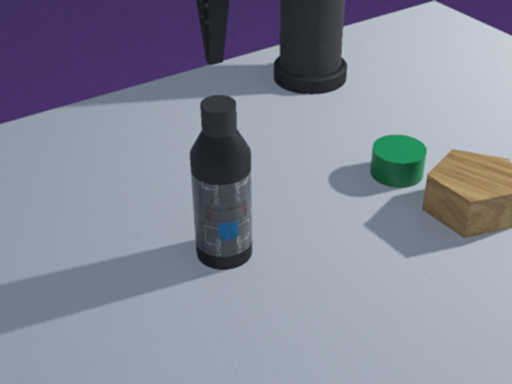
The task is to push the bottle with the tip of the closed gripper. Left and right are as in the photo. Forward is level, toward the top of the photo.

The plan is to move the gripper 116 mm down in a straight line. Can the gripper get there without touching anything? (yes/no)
yes
